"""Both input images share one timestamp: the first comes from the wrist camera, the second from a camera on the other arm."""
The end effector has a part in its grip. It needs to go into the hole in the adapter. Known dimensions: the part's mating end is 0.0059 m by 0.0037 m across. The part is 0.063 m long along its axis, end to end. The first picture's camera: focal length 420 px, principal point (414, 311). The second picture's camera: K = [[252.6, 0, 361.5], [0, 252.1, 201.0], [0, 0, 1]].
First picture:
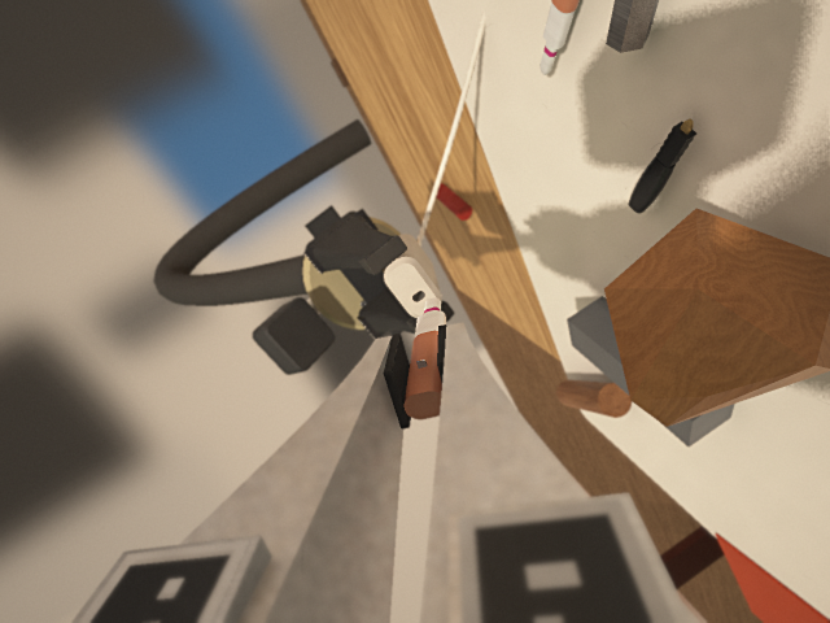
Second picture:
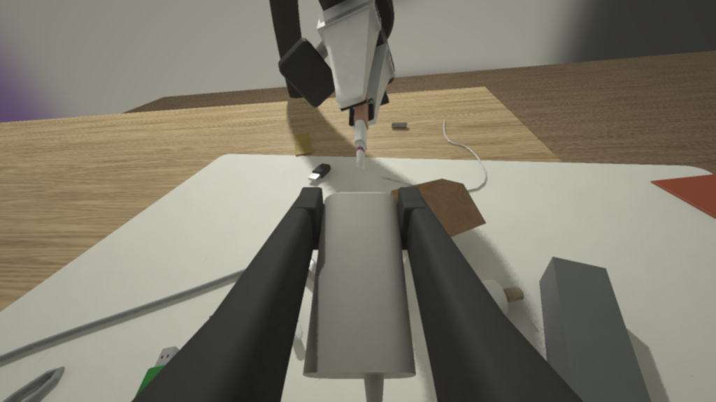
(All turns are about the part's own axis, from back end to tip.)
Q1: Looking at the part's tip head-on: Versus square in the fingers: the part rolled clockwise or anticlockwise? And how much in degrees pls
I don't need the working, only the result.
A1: clockwise, 4°
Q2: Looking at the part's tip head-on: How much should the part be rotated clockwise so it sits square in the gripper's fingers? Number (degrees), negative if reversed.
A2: -4
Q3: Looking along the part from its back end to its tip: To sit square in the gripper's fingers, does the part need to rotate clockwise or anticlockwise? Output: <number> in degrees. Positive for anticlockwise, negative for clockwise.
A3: -4
